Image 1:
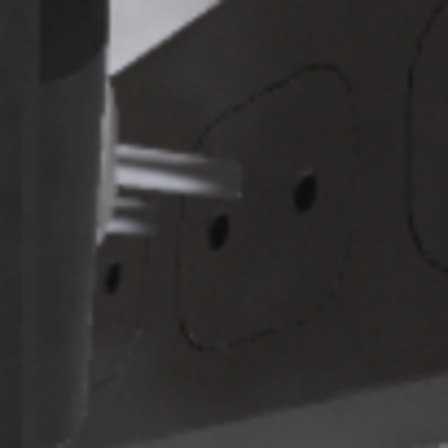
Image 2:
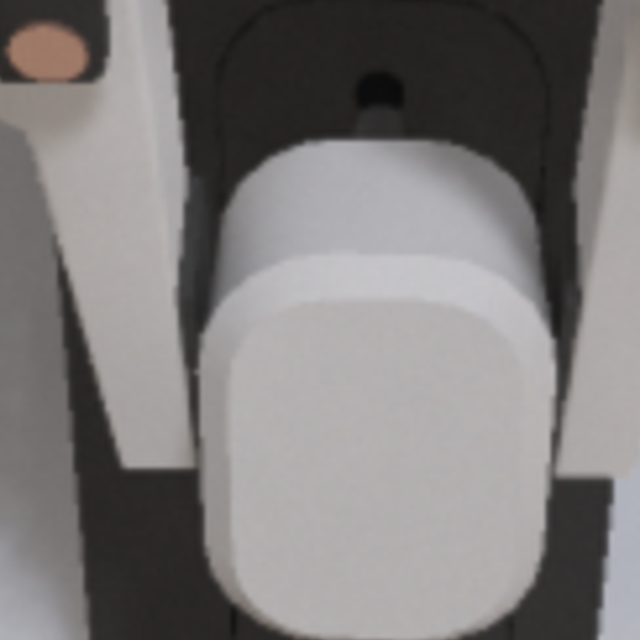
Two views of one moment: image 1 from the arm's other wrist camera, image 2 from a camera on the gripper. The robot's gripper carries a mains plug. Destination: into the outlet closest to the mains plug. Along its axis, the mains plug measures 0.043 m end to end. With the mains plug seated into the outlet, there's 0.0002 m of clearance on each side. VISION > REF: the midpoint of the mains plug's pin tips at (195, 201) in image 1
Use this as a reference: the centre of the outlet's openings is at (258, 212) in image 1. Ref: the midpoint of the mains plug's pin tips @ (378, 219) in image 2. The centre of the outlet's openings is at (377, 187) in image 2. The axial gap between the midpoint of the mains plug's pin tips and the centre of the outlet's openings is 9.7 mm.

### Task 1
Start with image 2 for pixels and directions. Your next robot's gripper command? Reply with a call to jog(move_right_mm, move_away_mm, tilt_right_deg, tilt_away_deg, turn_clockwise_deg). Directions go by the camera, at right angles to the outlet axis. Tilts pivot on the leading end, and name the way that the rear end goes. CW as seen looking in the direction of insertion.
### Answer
jog(-0.5, 1.5, -4, 1, 0)
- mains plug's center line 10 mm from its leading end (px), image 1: (121, 192)
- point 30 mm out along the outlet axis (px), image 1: (37, 168)
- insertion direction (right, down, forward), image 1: [0.93, 0.15, 0.34]
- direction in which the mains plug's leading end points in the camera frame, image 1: [0.93, 0.09, 0.36]
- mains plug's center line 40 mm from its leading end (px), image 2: (373, 457)
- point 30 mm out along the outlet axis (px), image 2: (351, 341)
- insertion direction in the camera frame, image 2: [0.15, -0.53, 0.83]
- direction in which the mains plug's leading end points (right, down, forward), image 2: [0.09, -0.53, 0.84]
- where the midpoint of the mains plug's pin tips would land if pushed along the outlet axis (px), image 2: (385, 174)
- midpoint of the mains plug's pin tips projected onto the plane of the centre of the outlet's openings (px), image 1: (264, 215)
